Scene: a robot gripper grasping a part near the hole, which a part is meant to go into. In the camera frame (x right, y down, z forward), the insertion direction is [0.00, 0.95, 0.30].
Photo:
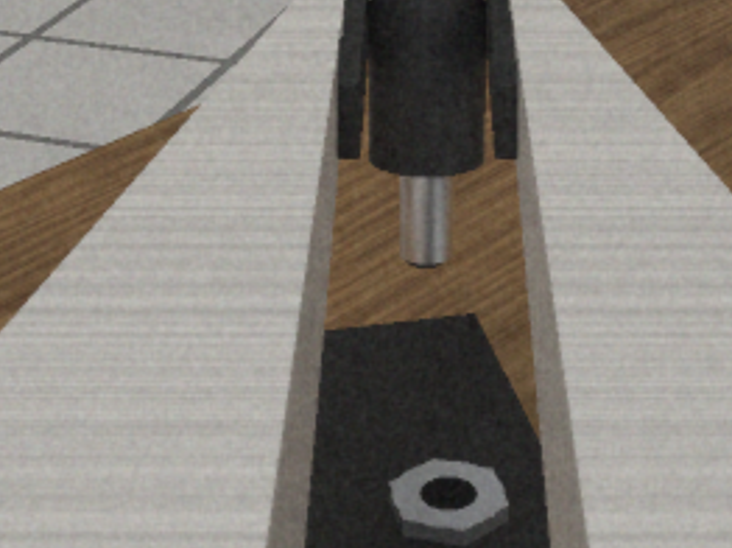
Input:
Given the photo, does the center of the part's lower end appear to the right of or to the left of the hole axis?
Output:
Left
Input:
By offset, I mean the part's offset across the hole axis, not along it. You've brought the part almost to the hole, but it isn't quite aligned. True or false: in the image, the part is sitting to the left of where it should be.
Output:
True
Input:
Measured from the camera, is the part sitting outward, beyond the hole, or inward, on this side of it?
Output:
Outward
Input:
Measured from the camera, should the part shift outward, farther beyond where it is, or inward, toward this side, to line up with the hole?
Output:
Inward
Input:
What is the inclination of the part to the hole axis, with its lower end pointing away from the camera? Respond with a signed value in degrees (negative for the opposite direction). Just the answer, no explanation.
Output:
-6
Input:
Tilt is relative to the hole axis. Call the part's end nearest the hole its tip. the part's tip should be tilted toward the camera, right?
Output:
no
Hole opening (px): [448, 493]
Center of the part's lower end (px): [426, 261]
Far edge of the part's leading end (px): [426, 254]
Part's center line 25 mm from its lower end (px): [427, 23]
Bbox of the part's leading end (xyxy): [407, 254, 444, 268]
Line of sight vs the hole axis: 56°
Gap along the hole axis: 24.8 mm
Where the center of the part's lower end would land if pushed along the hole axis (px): [426, 472]
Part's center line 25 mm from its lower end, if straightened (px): [426, 32]
